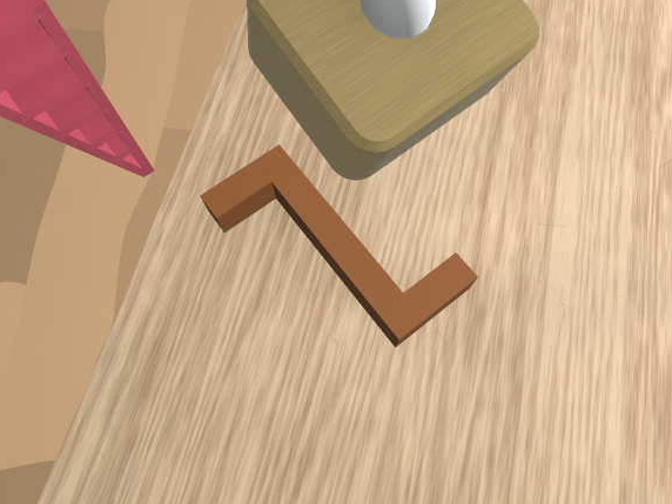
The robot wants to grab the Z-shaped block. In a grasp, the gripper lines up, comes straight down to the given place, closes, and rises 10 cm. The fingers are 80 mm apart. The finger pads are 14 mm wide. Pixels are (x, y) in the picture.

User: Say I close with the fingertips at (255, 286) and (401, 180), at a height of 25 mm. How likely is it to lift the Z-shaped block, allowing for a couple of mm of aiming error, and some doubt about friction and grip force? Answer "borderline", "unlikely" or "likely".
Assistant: unlikely
